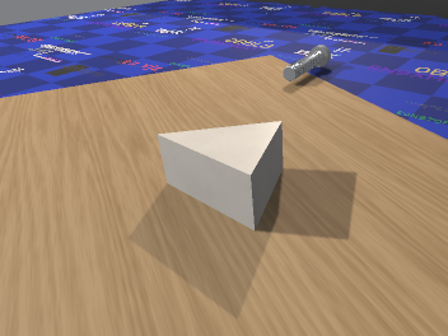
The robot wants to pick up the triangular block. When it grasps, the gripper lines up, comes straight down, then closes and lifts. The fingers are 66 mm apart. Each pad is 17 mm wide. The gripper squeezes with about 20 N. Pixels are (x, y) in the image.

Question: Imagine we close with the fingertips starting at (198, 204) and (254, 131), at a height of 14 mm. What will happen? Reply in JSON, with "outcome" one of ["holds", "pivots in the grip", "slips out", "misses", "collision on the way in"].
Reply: {"outcome": "holds"}
